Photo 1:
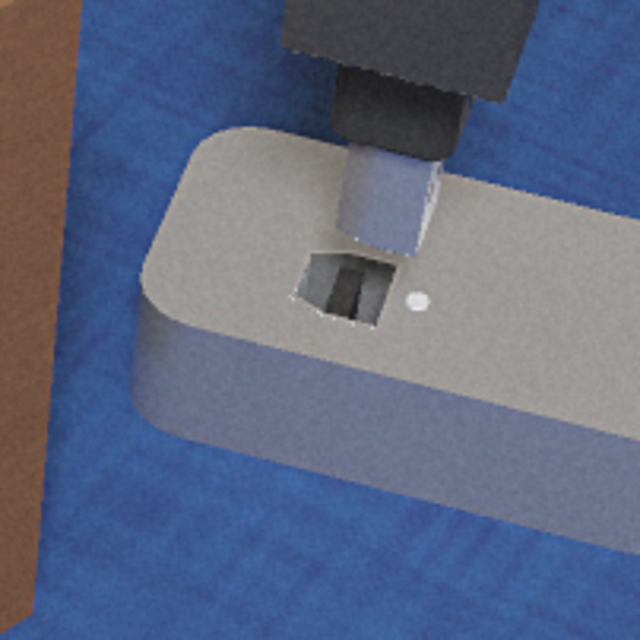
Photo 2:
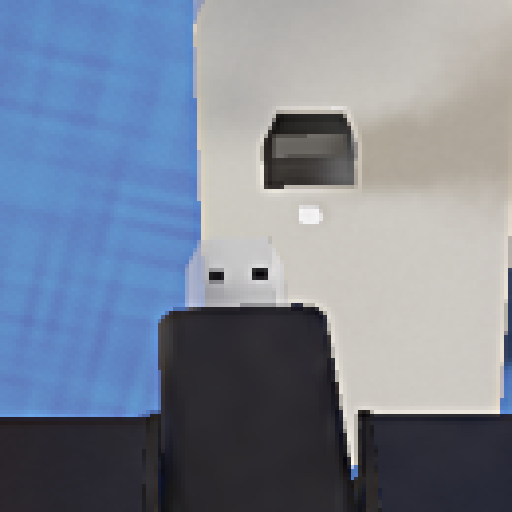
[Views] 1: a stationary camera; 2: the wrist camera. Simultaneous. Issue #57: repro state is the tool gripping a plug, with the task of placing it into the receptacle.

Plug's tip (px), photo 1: (384, 221)
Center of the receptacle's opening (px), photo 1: (345, 285)
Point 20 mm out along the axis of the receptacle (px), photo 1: (372, 114)
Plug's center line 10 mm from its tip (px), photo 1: (400, 127)
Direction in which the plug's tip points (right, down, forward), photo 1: [-0.13, 0.78, 0.62]
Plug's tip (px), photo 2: (234, 273)
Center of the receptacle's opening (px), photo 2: (310, 149)
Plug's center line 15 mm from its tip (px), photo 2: (244, 380)
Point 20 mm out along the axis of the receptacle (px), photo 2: (318, 274)
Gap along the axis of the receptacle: 14.5 mm
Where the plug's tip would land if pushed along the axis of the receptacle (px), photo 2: (234, 183)
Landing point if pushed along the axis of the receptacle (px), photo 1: (363, 344)

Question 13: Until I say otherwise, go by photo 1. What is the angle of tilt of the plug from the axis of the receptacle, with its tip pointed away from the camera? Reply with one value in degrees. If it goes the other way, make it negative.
-3

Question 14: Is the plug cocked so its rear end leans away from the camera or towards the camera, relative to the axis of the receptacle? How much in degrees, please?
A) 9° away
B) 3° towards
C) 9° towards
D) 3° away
D

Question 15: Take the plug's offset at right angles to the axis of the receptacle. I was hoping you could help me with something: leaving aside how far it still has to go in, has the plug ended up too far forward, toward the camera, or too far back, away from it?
forward

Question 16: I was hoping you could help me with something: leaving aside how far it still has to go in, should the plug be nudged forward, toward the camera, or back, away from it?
back

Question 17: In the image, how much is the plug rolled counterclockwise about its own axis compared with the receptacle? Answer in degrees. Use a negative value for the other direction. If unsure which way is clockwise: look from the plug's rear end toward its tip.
-1

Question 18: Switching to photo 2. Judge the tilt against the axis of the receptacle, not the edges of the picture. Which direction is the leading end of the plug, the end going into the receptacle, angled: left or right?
left
